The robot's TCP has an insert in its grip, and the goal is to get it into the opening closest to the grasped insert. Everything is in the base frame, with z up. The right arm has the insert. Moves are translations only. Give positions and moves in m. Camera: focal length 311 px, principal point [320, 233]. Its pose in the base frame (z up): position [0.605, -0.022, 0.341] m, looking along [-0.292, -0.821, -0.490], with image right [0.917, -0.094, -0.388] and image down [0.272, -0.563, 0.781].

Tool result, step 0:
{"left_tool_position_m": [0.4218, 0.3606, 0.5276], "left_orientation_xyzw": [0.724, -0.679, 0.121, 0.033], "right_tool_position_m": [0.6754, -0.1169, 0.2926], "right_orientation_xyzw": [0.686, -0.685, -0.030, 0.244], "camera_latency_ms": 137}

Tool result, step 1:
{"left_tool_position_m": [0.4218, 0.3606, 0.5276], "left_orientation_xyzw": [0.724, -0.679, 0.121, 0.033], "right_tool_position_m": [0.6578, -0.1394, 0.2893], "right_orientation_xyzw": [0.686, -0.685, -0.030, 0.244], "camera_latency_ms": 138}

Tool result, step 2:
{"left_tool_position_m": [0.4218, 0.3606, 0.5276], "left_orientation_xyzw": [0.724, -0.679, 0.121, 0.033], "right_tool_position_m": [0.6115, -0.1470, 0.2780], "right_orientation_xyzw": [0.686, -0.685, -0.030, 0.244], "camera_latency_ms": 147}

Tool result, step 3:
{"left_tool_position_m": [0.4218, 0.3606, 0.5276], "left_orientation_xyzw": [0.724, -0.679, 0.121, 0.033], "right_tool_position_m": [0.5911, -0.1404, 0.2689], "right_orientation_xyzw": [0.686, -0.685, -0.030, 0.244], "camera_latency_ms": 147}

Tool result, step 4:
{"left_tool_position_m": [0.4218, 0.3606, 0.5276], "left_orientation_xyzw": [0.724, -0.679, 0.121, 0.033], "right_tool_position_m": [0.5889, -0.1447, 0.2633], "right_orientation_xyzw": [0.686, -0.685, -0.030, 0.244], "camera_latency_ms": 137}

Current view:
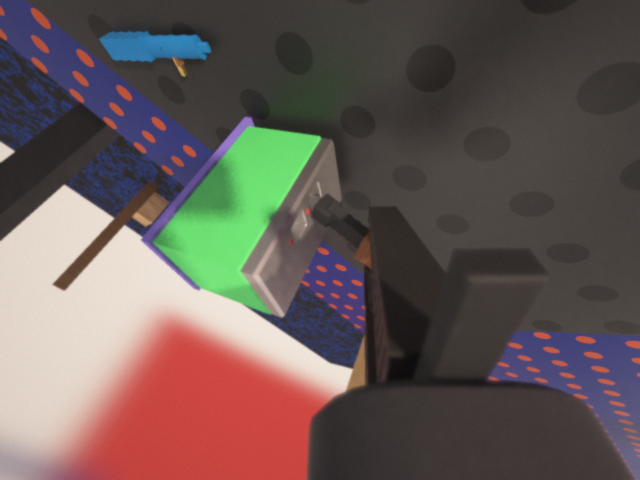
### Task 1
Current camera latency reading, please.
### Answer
137 ms

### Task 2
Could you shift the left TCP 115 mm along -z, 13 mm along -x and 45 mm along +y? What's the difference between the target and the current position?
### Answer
[-0.0130, 0.0450, -0.1150]

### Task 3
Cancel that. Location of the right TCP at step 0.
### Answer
[0.6754, -0.1169, 0.2926]

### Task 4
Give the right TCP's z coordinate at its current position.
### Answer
0.2633
